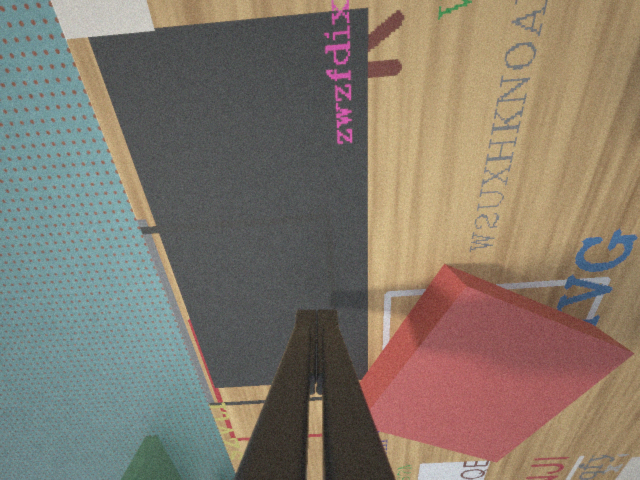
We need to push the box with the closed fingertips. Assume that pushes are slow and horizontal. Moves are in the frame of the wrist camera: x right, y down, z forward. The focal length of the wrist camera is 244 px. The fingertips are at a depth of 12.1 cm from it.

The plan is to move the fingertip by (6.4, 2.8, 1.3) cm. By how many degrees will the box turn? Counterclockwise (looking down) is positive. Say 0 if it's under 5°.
0

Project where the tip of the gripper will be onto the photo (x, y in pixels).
(433, 362)
